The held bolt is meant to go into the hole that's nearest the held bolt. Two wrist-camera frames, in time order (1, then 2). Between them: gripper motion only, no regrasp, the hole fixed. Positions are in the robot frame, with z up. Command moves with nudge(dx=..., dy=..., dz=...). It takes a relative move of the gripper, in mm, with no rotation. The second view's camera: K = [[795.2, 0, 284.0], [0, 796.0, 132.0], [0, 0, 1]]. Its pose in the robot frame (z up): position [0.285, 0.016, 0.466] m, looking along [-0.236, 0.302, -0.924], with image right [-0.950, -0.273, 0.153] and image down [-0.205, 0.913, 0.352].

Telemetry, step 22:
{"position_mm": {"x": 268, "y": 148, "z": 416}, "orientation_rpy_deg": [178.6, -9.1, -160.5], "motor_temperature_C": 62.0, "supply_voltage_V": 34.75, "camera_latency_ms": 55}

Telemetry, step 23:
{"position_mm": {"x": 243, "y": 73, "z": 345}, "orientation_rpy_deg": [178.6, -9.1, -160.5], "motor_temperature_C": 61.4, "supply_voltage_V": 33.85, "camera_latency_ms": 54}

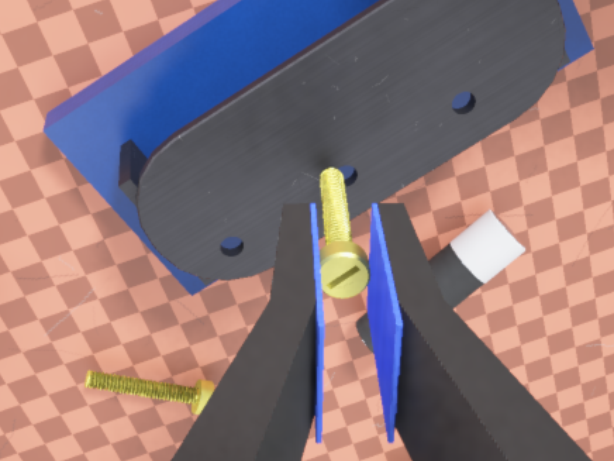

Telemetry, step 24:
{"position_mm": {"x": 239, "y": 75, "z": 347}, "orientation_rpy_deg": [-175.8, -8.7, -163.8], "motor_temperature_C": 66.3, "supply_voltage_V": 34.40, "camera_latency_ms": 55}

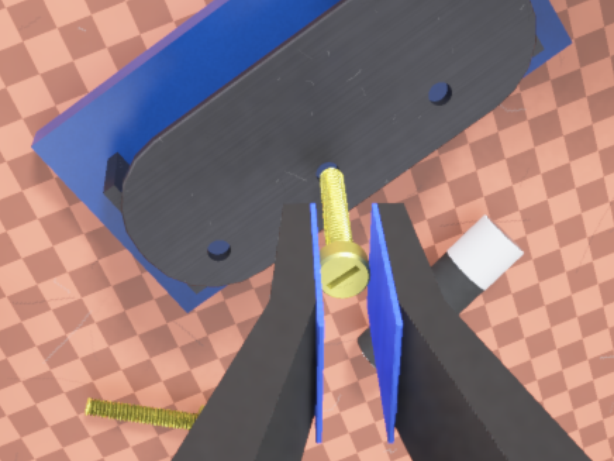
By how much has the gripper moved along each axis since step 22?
{"x": -29, "y": -73, "z": -69}

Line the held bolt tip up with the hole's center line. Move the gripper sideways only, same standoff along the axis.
nudge(dx=0, dy=1, dz=0)
